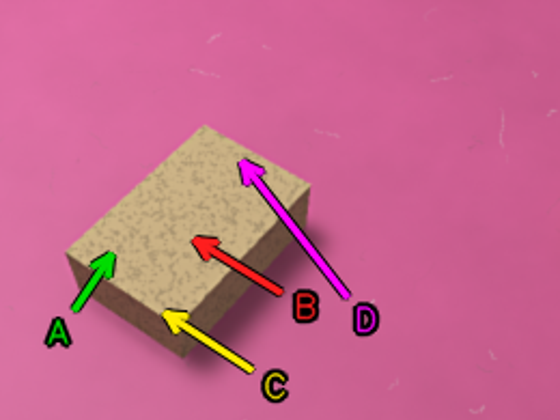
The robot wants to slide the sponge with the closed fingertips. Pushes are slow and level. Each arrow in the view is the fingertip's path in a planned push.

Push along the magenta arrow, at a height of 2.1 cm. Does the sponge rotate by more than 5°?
Yes.
